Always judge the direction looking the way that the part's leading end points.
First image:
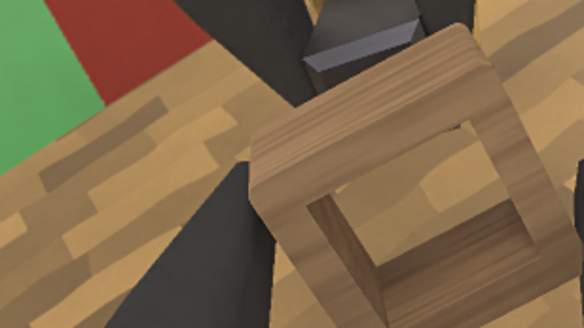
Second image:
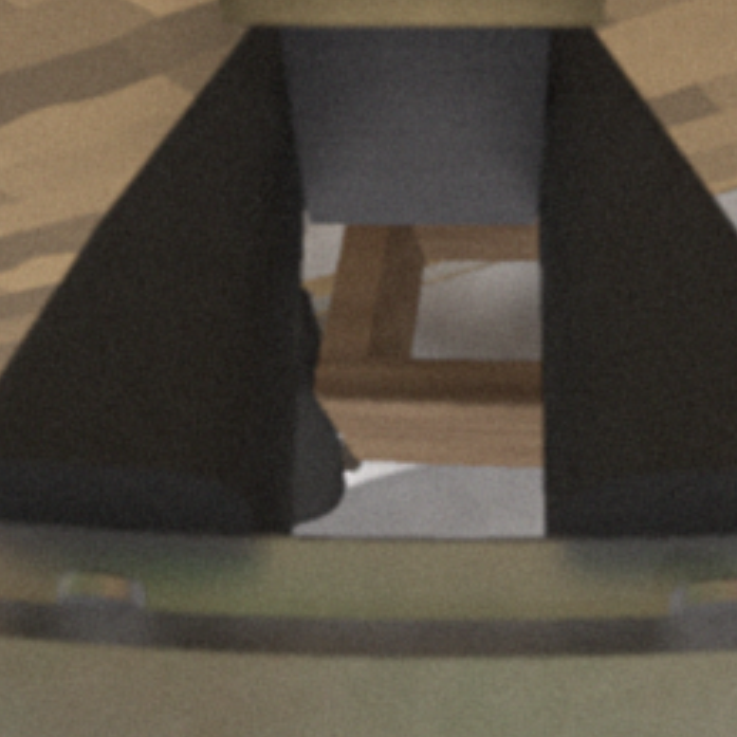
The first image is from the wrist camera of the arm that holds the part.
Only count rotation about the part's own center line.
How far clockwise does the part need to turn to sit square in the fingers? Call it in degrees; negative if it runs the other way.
25.5

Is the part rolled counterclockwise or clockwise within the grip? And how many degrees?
25.5° counterclockwise

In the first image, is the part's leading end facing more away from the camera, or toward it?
away
